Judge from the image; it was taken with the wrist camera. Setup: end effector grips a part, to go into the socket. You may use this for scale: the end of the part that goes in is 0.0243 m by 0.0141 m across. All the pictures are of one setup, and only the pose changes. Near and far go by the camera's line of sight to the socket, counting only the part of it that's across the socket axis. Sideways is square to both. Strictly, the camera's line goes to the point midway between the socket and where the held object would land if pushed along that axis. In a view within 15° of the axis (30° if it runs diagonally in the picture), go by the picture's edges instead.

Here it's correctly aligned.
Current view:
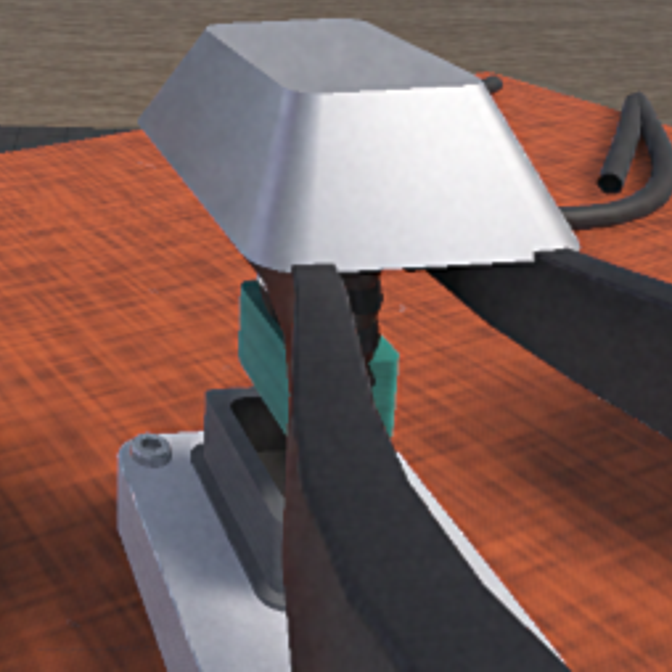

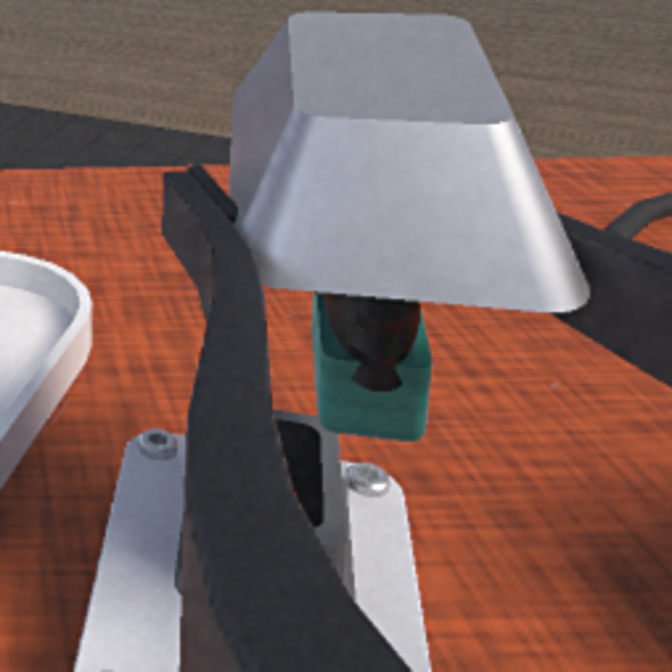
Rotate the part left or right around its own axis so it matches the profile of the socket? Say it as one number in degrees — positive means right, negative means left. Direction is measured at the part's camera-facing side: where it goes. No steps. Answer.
-1.7

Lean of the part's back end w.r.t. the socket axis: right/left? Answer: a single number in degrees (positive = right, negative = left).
-0.2

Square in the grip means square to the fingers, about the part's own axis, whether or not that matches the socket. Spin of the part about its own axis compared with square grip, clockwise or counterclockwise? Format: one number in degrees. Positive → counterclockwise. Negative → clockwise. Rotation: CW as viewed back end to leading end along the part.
-20.1

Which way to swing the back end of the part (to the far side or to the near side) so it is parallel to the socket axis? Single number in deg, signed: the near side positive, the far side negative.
-8.0
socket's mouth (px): (268, 465)

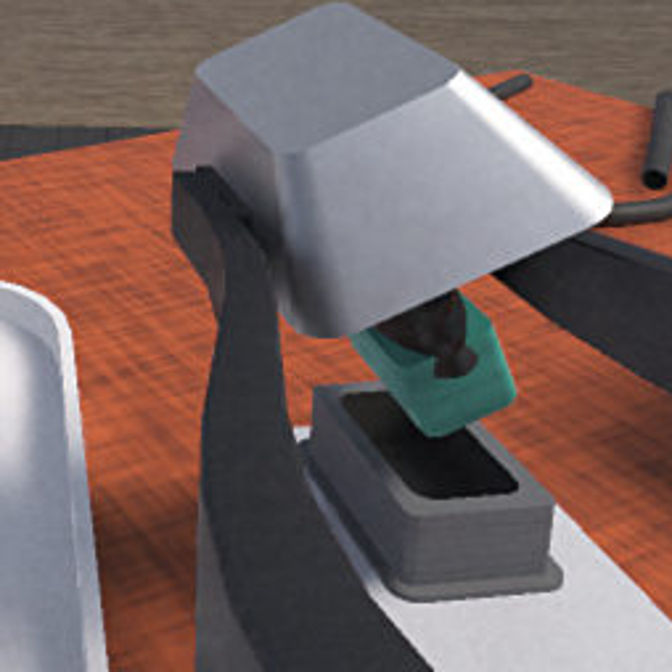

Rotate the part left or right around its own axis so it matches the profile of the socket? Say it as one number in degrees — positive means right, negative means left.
1.0

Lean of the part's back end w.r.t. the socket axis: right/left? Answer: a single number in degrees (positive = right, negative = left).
-19.1

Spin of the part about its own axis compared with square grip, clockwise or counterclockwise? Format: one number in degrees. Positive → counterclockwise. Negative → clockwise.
0.6

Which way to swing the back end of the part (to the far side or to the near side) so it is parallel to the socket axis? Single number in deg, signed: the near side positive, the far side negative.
-14.9

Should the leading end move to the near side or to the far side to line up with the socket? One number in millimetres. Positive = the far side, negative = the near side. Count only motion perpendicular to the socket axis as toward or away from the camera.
-0.2
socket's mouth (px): (423, 439)
